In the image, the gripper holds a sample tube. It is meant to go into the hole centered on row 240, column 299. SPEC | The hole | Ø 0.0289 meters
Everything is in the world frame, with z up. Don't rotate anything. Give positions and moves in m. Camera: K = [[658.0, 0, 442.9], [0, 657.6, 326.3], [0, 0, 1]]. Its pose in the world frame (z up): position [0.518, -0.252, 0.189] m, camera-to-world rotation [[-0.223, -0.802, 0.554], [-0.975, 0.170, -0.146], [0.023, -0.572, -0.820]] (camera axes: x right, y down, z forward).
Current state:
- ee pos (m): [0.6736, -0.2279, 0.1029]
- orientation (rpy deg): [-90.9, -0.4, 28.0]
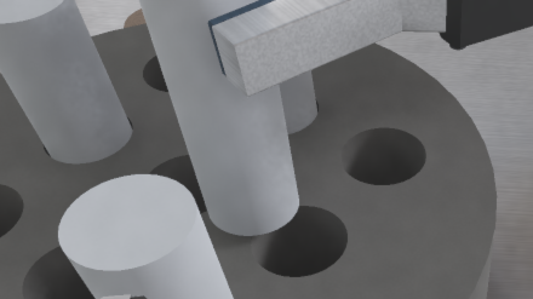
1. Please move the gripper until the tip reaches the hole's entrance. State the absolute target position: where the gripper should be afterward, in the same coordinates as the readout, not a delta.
[0.6585, -0.2400, 0.1012]
